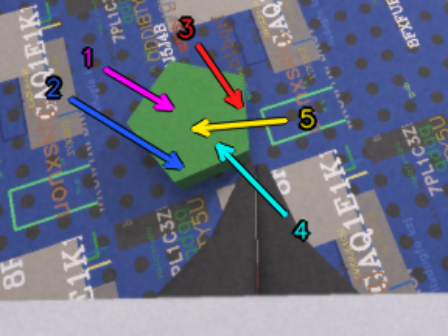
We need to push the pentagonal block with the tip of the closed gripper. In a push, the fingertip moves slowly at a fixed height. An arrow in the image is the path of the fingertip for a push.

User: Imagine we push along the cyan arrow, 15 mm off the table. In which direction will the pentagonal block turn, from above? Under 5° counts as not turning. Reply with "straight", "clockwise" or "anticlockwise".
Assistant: straight
